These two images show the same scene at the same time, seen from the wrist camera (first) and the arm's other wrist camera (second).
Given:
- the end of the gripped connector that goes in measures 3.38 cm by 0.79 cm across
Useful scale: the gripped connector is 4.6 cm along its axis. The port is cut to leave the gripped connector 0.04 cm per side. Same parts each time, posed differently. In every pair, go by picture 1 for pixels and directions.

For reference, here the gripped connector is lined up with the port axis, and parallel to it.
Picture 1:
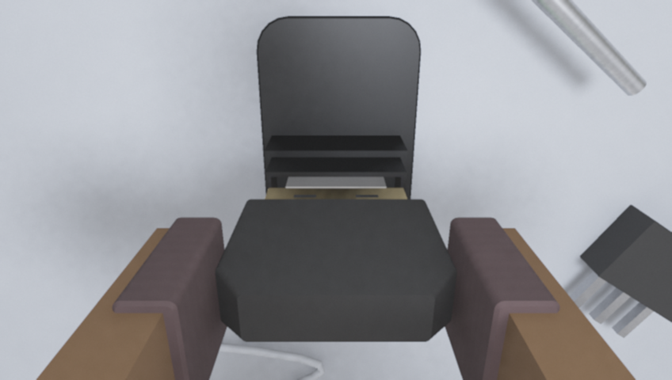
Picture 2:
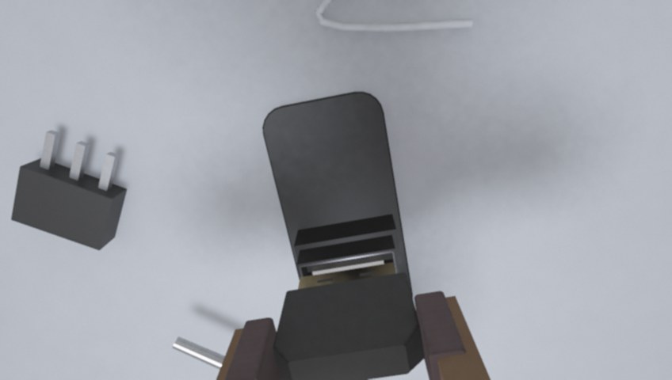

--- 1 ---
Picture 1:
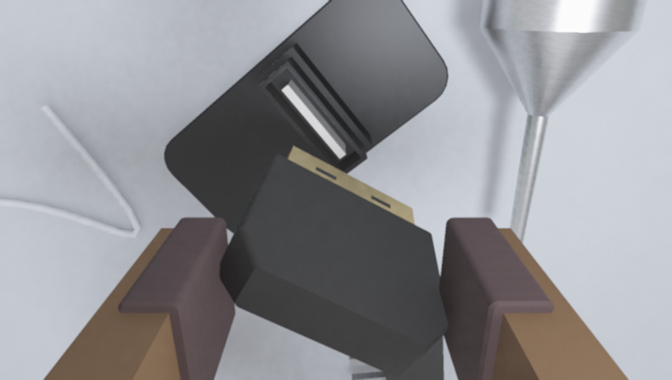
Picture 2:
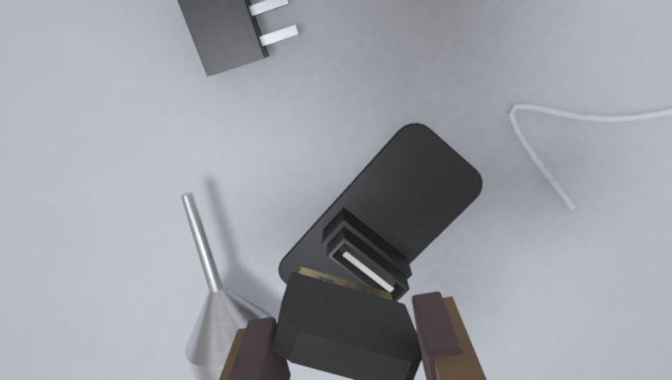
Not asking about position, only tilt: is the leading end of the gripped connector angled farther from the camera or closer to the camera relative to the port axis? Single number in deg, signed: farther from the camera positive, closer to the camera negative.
-7
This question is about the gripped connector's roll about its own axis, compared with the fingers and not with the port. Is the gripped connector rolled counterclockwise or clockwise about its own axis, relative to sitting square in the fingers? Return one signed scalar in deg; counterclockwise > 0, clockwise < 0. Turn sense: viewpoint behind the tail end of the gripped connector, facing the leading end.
-29
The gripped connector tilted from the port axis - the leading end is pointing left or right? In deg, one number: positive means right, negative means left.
4
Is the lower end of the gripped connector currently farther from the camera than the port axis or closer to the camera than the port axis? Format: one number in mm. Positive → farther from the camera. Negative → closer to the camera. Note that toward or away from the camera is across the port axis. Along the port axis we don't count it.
9.7
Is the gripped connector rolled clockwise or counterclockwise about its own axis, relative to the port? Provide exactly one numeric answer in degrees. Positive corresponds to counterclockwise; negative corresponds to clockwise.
22
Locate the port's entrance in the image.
(314, 123)

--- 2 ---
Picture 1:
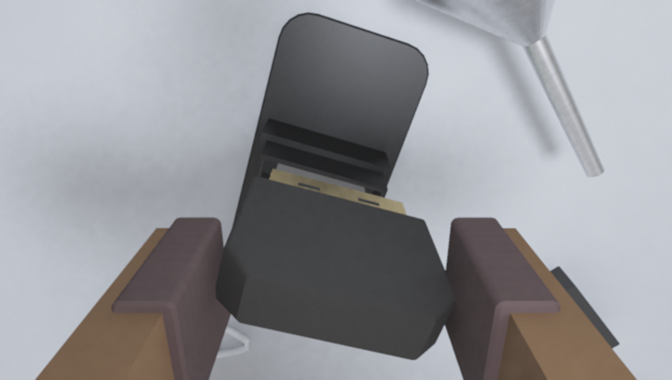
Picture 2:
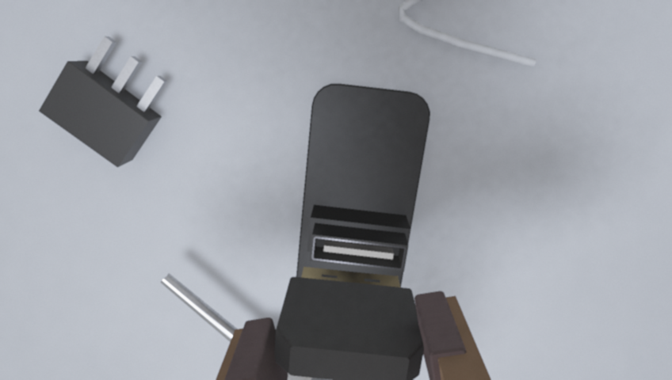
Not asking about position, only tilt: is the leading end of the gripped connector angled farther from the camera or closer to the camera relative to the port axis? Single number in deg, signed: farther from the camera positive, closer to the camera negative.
0
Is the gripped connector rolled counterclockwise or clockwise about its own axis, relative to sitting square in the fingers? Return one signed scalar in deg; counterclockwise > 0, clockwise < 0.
-16
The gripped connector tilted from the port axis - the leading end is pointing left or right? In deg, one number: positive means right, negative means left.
0
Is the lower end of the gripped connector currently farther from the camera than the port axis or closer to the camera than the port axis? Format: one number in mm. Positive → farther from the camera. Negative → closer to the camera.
-3.6
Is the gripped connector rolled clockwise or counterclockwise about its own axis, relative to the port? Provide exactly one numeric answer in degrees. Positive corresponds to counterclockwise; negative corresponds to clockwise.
1
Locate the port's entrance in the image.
(320, 189)

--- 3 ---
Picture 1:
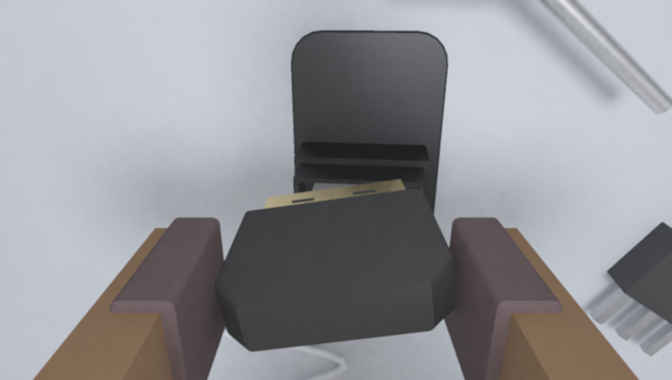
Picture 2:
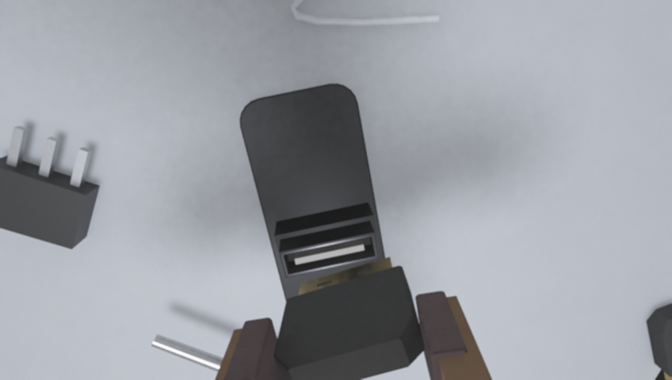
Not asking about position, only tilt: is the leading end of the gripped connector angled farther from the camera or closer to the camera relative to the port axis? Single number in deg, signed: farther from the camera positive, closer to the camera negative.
1
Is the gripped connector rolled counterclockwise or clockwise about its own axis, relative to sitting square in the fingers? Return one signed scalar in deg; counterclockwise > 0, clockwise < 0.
8
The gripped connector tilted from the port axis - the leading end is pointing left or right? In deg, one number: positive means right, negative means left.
-6
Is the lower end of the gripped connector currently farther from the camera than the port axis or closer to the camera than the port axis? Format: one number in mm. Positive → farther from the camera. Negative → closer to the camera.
-3.7
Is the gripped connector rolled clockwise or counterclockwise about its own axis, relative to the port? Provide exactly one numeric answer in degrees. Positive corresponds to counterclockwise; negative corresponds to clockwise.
8
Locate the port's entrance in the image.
(358, 198)

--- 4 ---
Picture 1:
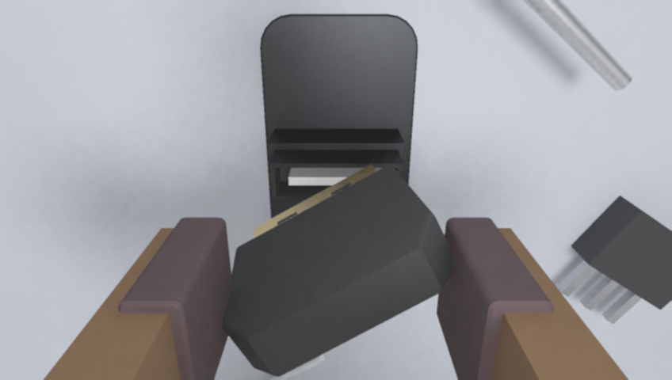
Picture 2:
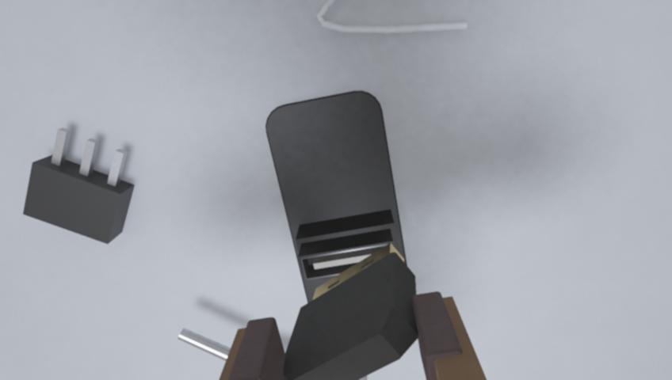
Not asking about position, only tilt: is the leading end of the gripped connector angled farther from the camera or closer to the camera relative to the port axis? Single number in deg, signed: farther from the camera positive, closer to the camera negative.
4
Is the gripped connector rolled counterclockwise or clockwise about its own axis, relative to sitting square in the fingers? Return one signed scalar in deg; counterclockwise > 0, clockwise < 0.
28
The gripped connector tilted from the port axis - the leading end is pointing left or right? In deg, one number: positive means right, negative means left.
-7
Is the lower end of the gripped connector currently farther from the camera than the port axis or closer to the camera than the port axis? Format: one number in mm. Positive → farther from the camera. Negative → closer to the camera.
1.8
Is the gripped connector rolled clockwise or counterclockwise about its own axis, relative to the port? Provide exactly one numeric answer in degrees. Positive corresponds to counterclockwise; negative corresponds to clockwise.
28
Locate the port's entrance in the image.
(336, 182)
